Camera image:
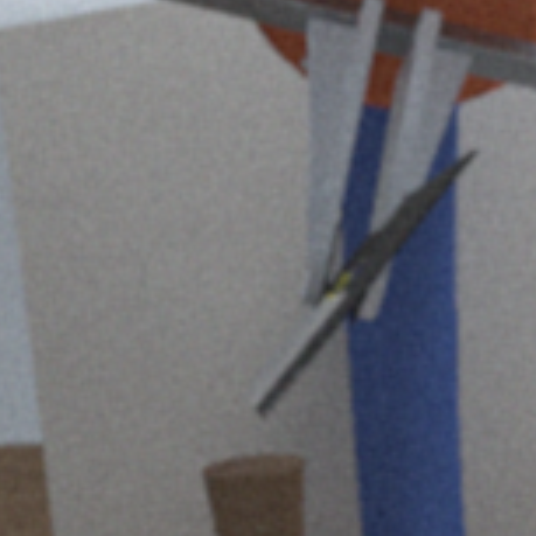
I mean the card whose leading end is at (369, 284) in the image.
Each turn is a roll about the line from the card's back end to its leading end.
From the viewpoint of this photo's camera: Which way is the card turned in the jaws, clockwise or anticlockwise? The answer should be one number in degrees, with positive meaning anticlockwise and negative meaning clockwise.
-25

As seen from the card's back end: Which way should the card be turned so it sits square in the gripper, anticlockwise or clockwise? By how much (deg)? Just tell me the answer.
Clockwise, 25 deg

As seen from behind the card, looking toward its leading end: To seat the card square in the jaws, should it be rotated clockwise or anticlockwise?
Clockwise

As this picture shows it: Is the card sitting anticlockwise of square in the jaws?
No
